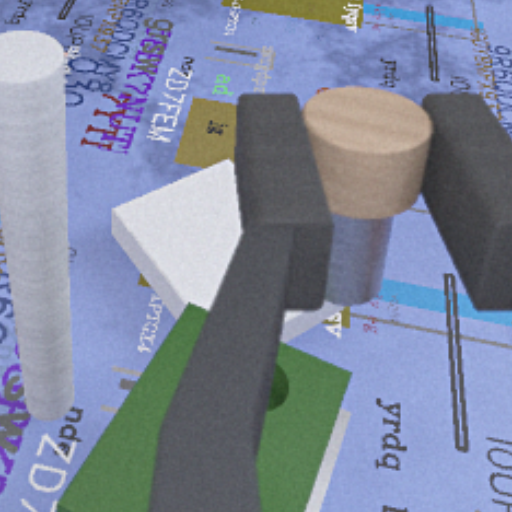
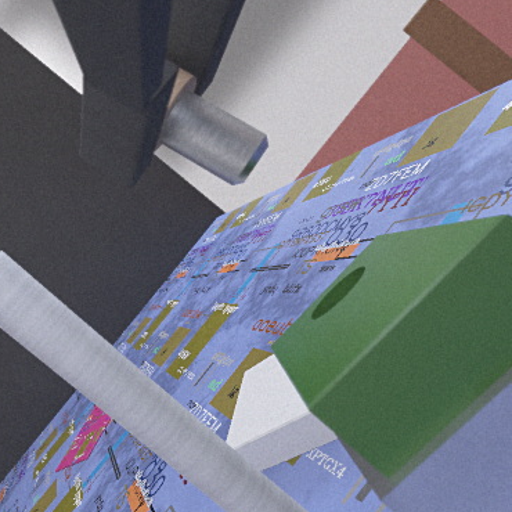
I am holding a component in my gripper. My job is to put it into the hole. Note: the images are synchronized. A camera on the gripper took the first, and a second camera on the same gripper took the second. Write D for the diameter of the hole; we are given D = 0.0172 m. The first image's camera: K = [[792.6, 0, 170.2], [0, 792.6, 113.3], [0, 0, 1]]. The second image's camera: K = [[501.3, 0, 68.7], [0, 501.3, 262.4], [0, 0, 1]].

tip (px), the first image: (341, 286)
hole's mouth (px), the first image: (250, 379)
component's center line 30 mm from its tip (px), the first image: (360, 154)
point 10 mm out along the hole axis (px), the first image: (259, 347)
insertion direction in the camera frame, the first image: [-0.14, 0.85, 0.50]
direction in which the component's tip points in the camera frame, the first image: [0.00, 0.87, 0.50]
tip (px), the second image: (256, 164)
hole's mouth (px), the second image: (337, 293)
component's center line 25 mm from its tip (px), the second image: (170, 114)
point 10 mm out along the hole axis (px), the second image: (302, 266)
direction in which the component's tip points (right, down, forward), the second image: [0.81, 0.55, -0.19]
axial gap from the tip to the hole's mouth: 34.6 mm
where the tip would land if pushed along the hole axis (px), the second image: (375, 255)
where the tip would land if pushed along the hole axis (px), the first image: (300, 407)
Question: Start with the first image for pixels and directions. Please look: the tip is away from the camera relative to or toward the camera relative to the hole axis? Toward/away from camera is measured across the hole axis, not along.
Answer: toward
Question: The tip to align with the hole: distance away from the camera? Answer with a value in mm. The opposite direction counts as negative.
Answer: 2.4
